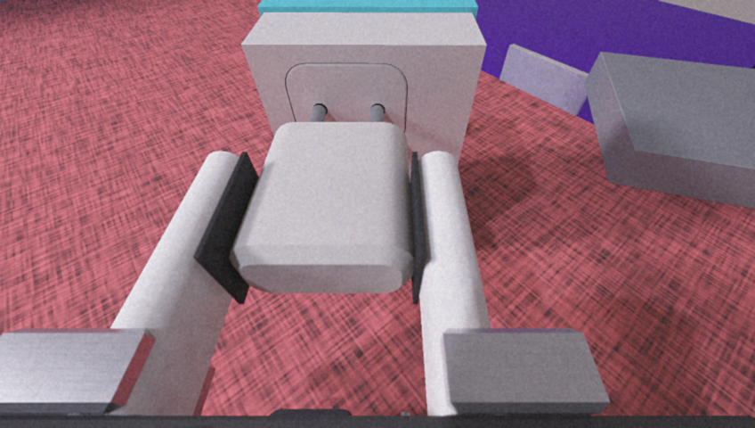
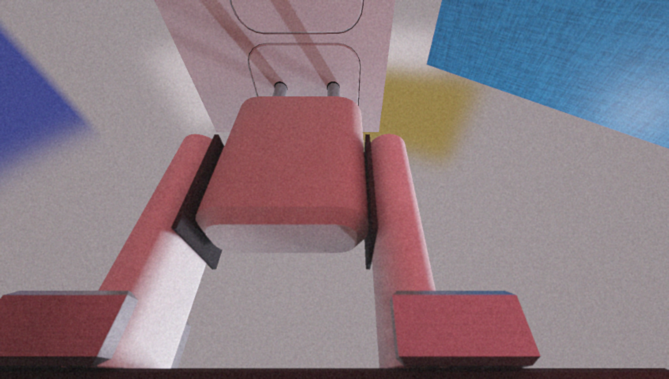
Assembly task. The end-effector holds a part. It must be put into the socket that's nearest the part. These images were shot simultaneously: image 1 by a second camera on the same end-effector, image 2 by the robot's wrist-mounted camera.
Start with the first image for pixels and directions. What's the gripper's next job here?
It's lined up and straight, so slide it straight in.

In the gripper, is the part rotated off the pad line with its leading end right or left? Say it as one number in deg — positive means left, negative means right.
0

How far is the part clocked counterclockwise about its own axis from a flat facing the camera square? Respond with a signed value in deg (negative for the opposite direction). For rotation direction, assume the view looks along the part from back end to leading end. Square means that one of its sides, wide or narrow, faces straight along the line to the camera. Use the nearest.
13
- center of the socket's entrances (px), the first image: (349, 109)
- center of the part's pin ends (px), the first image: (348, 110)
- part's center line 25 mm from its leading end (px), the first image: (340, 161)
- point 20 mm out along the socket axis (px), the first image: (343, 149)
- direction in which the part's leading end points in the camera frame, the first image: [0.00, -0.78, 0.63]
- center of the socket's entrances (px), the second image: (307, 87)
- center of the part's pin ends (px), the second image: (307, 88)
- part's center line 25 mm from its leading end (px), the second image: (300, 133)
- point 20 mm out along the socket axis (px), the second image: (301, 122)
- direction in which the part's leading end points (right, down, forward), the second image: [0.00, -0.78, 0.63]
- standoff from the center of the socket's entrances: 0.2 mm
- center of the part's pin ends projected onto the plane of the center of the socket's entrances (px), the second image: (307, 87)
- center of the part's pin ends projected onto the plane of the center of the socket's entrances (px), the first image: (348, 109)
